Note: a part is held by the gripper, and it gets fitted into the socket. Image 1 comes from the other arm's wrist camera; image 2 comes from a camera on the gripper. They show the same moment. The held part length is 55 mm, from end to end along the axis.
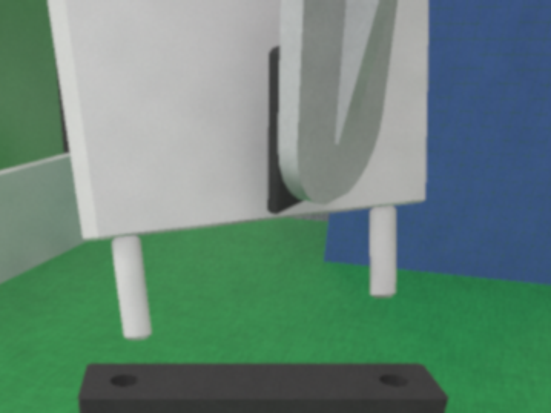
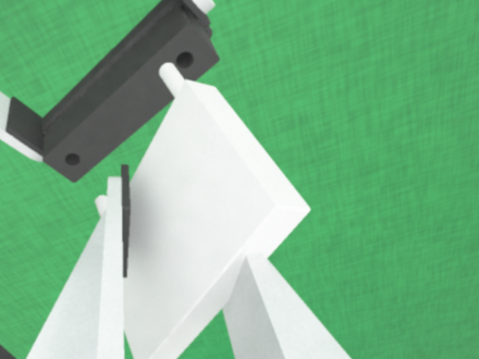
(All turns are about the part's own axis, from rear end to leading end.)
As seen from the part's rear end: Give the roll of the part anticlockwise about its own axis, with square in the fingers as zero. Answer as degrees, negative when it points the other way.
-22
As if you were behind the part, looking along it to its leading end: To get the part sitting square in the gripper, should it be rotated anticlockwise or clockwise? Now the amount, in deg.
22° anticlockwise
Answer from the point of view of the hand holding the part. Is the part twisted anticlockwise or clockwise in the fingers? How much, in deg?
22° clockwise
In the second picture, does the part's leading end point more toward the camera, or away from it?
Away
